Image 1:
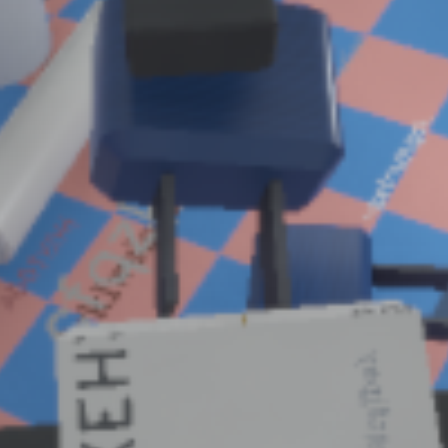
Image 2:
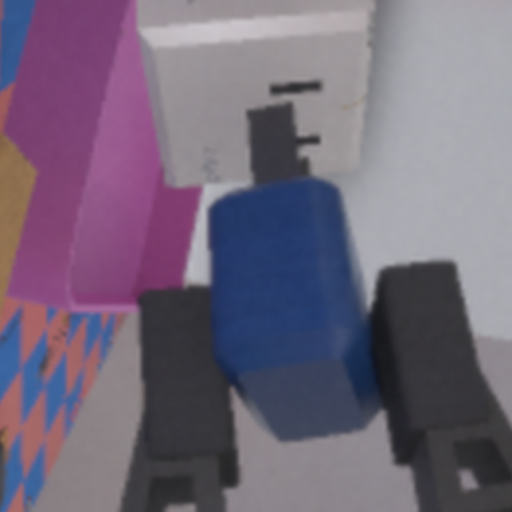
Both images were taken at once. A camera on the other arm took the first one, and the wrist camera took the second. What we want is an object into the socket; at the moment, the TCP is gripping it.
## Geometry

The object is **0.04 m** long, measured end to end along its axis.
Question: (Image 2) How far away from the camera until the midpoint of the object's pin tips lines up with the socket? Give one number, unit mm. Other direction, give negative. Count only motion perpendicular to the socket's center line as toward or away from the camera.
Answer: 0
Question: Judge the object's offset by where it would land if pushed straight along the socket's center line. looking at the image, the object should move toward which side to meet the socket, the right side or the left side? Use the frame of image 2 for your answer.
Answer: the right side
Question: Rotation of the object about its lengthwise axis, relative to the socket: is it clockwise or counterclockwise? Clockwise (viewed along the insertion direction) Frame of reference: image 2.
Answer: counterclockwise
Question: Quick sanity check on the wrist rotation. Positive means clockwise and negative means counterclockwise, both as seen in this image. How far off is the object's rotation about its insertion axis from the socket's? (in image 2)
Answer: -11°
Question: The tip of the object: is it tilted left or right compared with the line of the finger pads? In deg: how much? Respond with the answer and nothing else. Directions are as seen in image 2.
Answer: right, 2°
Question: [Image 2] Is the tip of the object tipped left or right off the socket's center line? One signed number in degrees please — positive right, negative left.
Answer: 2
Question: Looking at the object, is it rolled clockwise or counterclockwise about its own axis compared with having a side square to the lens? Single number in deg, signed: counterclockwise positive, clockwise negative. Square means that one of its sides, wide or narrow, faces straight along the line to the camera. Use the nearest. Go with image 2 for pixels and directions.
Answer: 8
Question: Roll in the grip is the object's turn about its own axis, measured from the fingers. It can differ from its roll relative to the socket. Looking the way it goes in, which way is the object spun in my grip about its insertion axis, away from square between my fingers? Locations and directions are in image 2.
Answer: Counterclockwise
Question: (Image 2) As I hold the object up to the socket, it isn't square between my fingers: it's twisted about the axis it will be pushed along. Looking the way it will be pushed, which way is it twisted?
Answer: Counterclockwise
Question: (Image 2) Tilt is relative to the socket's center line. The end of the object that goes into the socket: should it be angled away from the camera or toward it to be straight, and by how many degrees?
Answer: Toward the camera, 3°
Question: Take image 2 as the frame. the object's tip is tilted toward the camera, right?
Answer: no
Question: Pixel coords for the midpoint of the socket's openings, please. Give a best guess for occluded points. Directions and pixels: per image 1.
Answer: (226, 338)
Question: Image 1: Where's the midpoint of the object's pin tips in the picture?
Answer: (223, 318)
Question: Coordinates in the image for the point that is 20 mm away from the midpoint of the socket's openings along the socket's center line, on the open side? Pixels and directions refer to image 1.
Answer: (210, 172)
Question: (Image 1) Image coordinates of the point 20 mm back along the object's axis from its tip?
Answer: (215, 160)
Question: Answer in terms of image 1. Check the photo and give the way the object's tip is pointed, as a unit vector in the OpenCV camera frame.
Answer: [0.06, 0.92, -0.38]
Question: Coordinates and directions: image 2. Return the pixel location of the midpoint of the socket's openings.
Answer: (296, 115)
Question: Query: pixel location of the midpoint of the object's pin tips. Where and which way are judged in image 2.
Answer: (279, 135)
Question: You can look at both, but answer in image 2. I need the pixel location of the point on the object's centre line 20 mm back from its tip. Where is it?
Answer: (291, 257)
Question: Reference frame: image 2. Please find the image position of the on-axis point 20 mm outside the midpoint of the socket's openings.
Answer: (314, 236)
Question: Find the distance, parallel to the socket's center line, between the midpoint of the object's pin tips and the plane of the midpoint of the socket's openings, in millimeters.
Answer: 3 mm
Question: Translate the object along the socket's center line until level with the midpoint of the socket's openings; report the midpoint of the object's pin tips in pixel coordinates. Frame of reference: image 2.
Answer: (277, 117)
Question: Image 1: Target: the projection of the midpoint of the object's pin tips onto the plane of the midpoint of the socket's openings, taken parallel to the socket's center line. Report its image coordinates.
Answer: (226, 346)
